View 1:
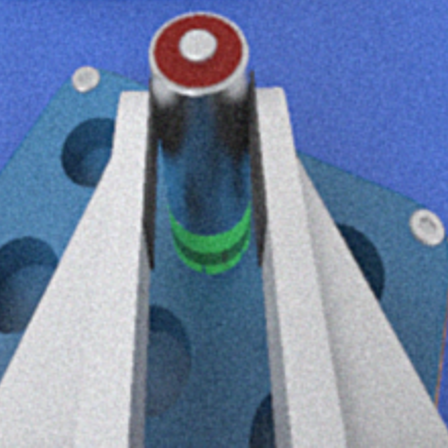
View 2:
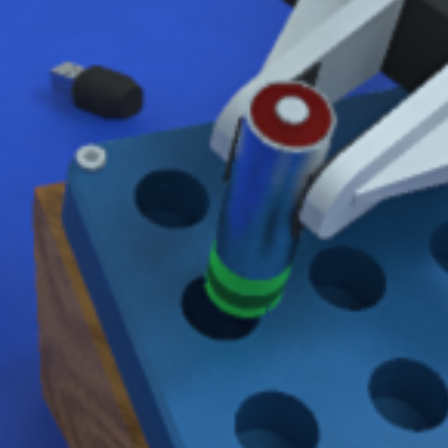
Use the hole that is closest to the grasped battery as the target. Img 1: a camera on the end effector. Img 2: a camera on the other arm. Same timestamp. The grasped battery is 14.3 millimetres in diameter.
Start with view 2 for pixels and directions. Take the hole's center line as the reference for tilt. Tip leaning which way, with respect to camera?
Away from the camera.

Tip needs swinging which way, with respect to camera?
Toward the camera.

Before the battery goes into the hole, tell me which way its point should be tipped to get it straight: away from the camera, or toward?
Toward

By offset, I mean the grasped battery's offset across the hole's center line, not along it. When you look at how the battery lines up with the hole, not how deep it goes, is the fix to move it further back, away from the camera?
No

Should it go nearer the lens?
Yes

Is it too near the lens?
No

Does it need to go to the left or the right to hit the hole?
left

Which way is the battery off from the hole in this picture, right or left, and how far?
Right, 2.7 mm
